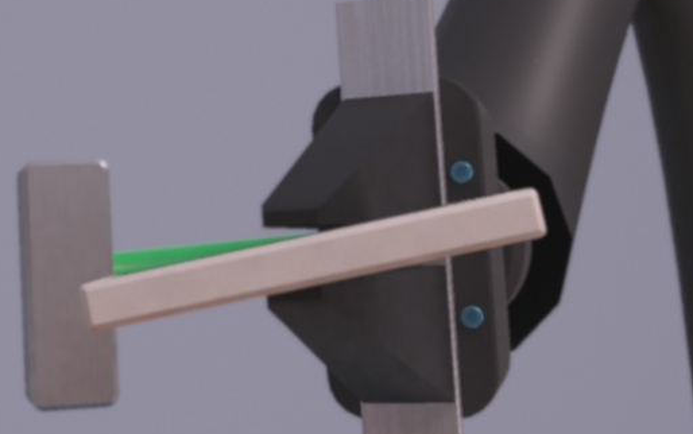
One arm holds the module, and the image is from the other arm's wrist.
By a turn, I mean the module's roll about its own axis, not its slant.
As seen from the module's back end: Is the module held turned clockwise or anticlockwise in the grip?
clockwise
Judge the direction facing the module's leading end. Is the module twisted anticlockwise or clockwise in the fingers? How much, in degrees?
anticlockwise, 9 degrees
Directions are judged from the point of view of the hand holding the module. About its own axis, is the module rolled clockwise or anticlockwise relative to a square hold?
clockwise
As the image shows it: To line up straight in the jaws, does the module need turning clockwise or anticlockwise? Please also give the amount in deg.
clockwise, 9 degrees
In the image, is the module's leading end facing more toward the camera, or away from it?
toward
